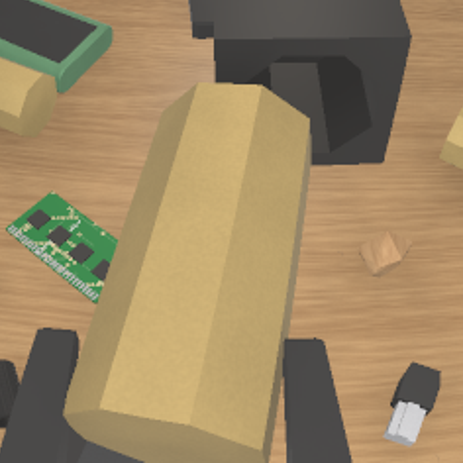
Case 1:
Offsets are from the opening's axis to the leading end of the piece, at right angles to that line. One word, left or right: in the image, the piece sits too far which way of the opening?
left
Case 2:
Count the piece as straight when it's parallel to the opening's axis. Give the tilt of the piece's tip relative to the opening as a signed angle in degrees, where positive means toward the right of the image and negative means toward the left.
+10°
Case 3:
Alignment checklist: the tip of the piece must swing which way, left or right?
left
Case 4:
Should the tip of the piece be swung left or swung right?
It should be swung left.
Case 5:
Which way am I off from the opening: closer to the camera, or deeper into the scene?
Closer to the camera.
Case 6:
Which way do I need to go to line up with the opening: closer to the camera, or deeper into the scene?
Deeper into the scene.
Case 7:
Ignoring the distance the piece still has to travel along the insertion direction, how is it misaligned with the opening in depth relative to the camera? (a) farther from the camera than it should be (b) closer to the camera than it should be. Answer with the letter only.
b
